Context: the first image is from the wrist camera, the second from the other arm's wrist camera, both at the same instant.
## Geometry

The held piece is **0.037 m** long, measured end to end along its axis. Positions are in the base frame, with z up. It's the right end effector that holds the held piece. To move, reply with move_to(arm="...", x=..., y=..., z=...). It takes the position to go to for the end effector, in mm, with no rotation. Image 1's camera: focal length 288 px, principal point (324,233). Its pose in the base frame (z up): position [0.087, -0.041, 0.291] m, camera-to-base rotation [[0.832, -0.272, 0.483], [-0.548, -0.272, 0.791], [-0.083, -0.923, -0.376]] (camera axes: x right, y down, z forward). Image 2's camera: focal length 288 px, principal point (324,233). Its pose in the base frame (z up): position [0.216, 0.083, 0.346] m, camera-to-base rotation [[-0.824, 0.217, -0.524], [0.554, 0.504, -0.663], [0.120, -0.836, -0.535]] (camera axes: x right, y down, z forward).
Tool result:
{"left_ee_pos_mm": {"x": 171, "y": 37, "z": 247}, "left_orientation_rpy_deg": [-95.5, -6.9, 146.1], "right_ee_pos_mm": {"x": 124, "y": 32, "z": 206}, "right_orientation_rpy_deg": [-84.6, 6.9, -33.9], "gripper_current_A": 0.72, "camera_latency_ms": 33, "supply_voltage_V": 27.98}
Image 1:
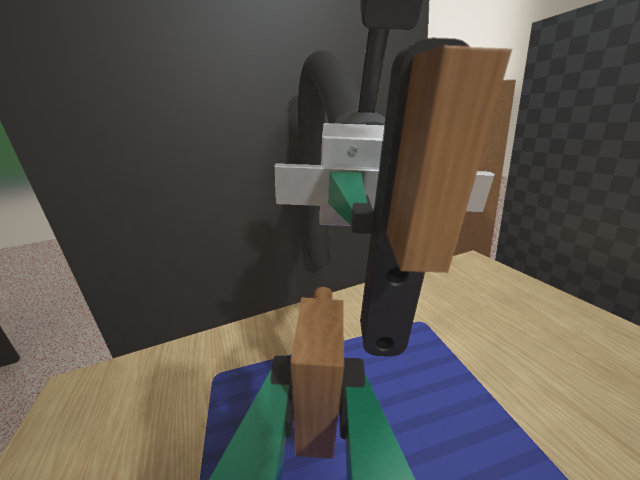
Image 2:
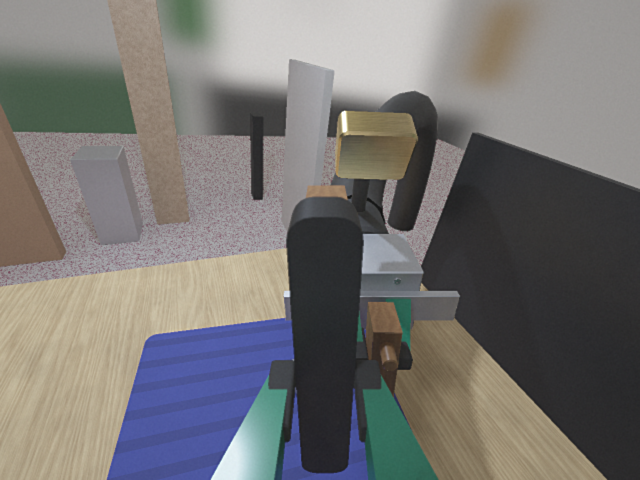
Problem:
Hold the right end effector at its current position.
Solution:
move_to(arm="right", x=124, y=32, z=206)
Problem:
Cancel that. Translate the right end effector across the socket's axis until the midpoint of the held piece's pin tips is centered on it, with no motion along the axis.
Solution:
move_to(arm="right", x=149, y=15, z=207)
